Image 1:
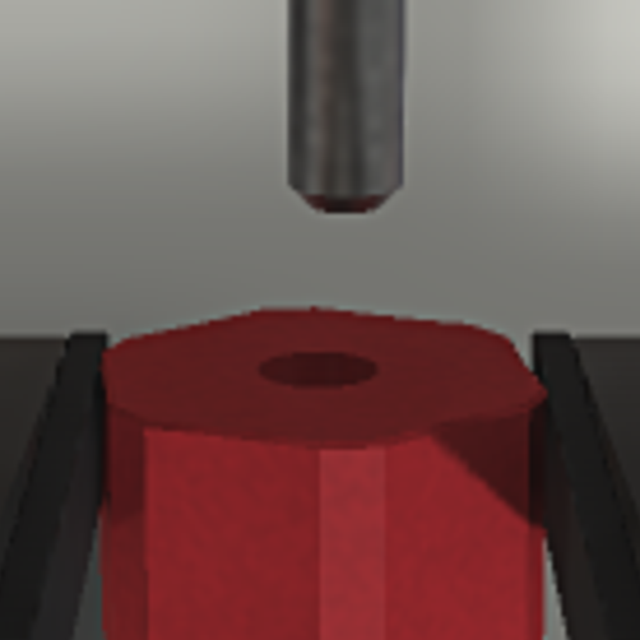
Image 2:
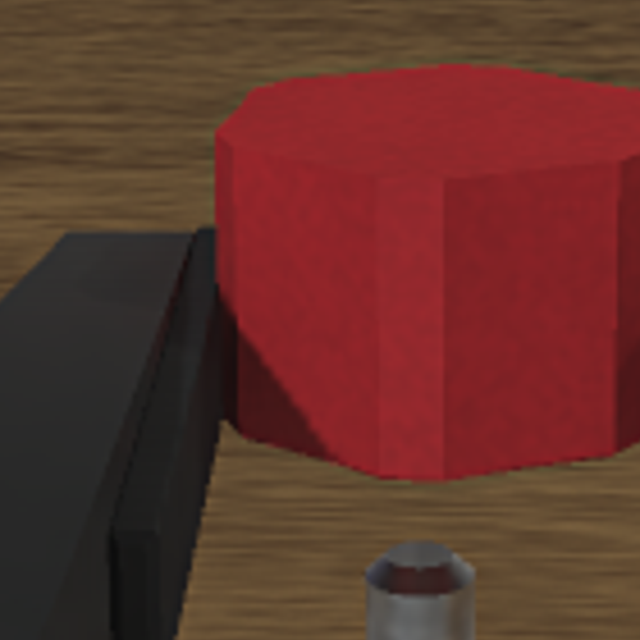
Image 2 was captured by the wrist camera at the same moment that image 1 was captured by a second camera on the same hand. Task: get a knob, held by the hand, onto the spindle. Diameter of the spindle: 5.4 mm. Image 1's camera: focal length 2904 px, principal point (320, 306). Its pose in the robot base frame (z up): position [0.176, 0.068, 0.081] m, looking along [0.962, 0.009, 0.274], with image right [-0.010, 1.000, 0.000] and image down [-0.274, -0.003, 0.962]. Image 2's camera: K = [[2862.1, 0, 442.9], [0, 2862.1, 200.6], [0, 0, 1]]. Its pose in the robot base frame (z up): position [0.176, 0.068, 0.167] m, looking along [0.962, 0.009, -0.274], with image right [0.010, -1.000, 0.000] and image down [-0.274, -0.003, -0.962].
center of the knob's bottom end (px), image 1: (318, 369)
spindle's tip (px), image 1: (345, 205)
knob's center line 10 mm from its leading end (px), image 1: (318, 571)
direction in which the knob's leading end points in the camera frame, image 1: [0.00, -0.96, -0.27]
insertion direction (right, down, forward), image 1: [0.00, -0.96, -0.27]
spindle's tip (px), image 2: (419, 554)
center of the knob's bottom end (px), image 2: (445, 401)
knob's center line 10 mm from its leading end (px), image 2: (445, 199)
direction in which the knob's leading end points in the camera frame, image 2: [0.00, 0.96, 0.27]
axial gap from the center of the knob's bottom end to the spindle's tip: 8 mm
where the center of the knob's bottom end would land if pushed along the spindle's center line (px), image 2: (445, 554)
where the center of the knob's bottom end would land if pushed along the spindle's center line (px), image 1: (318, 204)
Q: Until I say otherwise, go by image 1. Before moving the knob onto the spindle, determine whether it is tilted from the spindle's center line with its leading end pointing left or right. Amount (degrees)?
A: 0°
